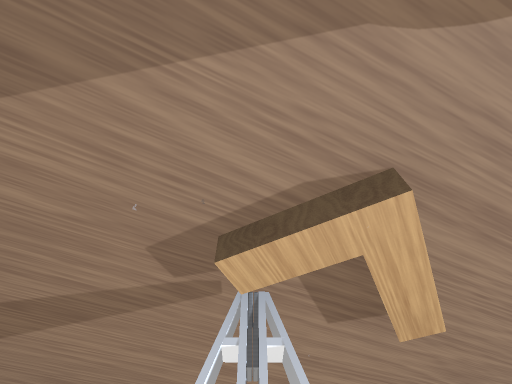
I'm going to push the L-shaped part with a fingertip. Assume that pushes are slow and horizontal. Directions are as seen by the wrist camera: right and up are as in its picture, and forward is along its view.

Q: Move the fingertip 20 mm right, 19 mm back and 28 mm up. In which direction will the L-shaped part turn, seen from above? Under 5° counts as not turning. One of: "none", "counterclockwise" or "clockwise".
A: clockwise
